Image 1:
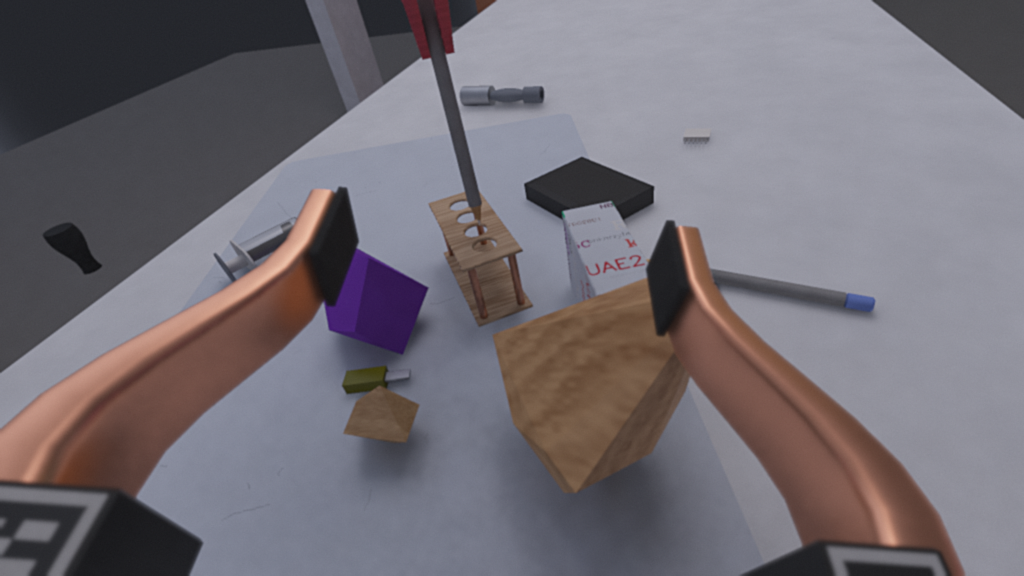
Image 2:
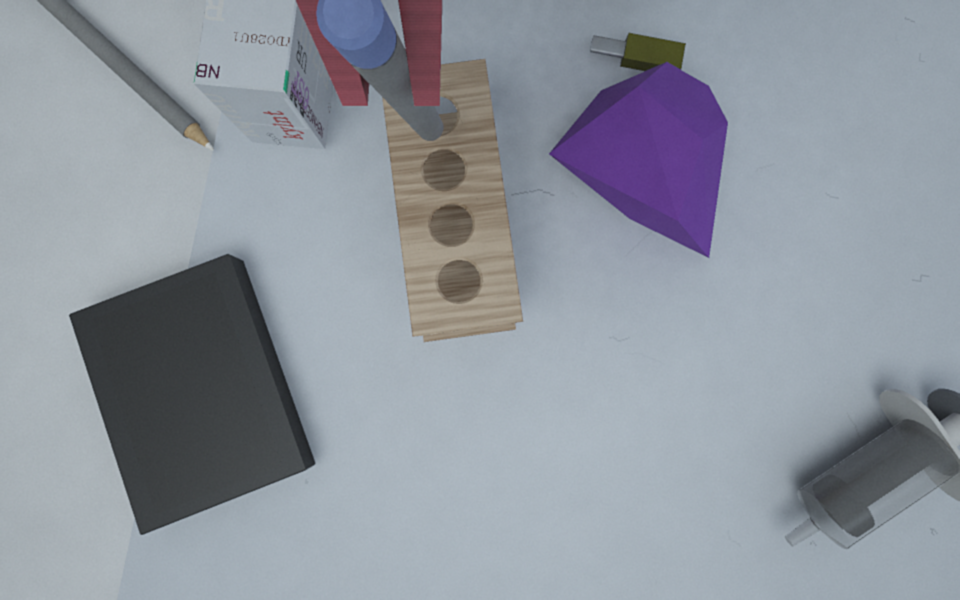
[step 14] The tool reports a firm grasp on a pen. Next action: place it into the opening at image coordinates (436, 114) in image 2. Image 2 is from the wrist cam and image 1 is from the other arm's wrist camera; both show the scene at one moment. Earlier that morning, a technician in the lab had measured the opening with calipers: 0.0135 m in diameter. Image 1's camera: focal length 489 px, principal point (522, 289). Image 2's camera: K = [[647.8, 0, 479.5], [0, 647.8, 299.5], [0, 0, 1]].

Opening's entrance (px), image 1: (484, 244)
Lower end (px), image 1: (480, 224)
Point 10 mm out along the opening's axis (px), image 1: (481, 229)
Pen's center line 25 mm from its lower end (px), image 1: (469, 182)
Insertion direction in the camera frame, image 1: [0.15, 0.77, 0.62]
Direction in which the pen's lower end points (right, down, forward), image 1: [0.20, 0.89, 0.41]
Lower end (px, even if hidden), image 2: (433, 131)
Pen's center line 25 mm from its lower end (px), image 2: (426, 121)
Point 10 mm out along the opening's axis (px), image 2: (434, 101)
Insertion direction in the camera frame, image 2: [0.00, 0.11, 0.99]
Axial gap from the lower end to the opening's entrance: 7.9 mm
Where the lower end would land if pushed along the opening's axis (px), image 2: (434, 140)
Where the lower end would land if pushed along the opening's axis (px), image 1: (483, 236)

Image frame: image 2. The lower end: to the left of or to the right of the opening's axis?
Left

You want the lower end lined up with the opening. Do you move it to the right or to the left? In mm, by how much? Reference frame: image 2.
2.1 mm right

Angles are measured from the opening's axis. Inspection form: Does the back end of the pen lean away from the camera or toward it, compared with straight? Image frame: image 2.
The back end leans 14° toward the camera.

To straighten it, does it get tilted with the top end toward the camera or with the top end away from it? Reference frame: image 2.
Top away

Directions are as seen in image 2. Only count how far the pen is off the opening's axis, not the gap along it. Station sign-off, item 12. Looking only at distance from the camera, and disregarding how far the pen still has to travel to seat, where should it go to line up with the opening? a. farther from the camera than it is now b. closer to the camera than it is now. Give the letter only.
a

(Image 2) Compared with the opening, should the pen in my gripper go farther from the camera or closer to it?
It should go farther from the camera.

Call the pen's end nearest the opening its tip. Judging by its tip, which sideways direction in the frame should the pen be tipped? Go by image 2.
Left
